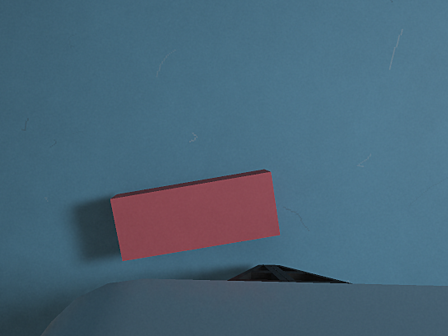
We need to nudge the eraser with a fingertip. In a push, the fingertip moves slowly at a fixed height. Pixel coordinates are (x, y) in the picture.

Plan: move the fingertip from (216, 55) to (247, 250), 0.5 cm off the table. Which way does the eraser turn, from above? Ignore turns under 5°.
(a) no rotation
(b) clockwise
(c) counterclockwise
b
